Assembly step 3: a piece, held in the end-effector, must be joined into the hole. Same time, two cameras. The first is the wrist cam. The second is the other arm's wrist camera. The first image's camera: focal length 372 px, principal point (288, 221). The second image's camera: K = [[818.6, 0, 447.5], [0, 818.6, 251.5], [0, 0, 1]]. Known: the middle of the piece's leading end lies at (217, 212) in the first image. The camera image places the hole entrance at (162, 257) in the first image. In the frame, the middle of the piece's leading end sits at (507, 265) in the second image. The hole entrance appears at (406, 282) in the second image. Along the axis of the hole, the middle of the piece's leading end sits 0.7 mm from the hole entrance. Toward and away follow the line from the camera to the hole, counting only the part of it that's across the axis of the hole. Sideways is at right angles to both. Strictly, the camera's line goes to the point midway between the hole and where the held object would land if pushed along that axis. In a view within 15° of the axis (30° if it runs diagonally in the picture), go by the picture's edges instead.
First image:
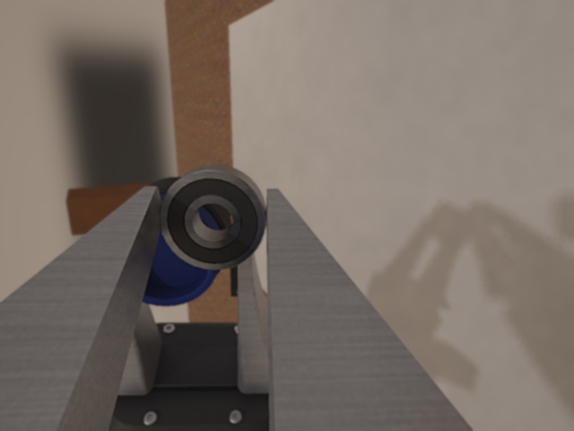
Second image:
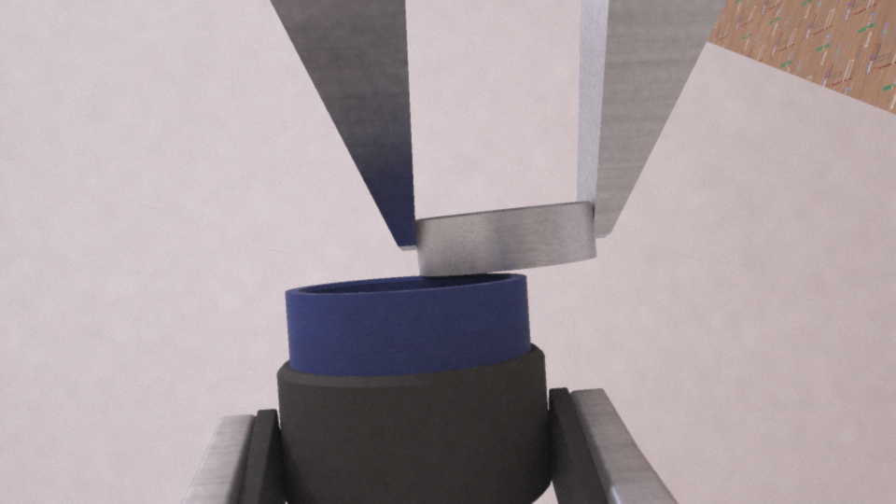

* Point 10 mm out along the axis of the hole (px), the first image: (151, 275)
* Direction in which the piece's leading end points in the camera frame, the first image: [-0.04, -0.32, 0.95]
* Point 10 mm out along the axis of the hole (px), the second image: (401, 196)
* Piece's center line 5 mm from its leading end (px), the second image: (503, 227)
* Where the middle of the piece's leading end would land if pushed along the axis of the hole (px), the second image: (507, 270)
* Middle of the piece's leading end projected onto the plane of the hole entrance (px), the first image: (217, 212)
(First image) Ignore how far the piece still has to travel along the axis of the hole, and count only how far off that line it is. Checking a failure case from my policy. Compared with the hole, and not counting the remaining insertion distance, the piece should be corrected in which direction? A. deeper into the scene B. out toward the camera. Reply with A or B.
A
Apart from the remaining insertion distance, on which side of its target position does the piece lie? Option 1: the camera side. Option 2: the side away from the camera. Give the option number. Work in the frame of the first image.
1
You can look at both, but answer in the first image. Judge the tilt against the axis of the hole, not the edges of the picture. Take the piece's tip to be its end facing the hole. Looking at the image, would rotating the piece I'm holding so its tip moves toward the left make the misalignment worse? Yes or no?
No
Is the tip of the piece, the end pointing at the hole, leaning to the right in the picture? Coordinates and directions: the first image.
Yes
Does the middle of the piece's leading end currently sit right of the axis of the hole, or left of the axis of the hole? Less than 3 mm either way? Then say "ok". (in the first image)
Right
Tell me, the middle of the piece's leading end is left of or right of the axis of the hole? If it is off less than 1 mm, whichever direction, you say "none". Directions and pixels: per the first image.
Right
